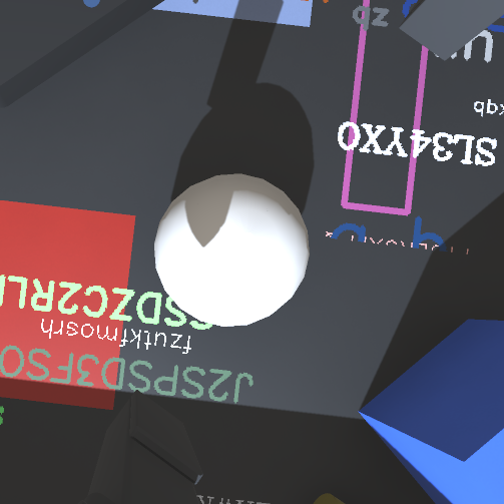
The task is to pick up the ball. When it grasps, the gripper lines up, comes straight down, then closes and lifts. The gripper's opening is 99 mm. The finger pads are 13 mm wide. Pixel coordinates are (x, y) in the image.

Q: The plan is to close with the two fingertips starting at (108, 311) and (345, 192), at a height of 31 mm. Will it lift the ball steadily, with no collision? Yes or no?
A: Yes
